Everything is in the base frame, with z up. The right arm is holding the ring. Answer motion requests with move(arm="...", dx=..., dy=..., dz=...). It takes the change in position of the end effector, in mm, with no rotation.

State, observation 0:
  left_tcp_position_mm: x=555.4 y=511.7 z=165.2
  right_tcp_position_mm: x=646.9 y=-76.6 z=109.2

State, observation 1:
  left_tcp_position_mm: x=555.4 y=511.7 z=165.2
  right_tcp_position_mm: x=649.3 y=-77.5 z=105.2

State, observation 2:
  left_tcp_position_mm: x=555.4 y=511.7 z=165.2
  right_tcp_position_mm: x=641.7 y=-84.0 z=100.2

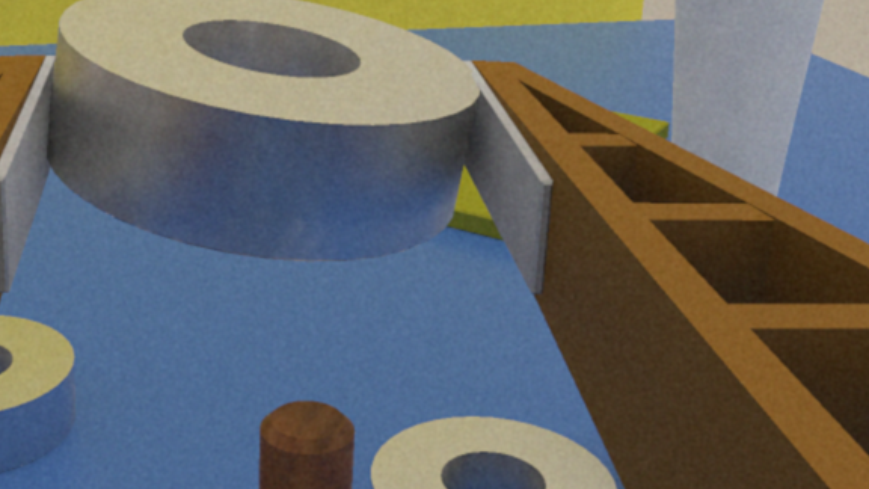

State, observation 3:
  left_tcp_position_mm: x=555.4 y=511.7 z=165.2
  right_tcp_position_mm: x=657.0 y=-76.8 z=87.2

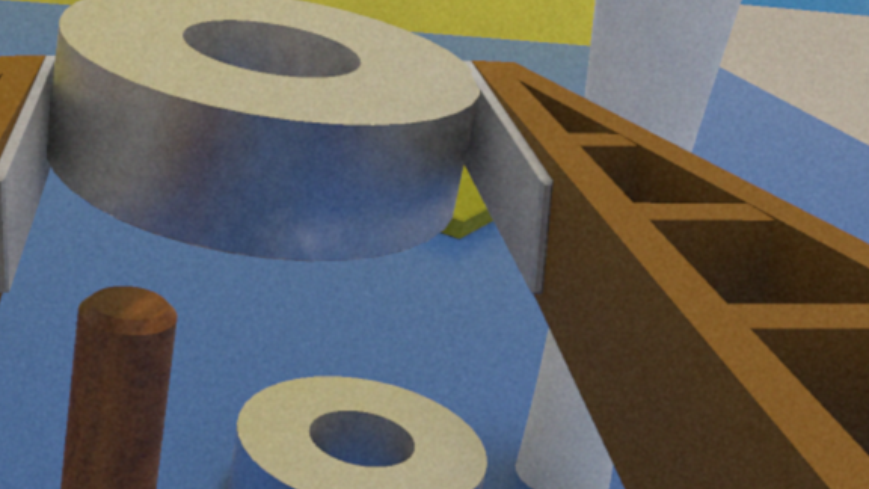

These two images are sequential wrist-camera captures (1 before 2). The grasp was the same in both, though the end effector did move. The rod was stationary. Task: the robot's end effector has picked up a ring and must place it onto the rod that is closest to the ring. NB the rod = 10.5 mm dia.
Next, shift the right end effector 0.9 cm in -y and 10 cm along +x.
move(arm="right", dx=100.0, dy=-9.0, dz=0.0)
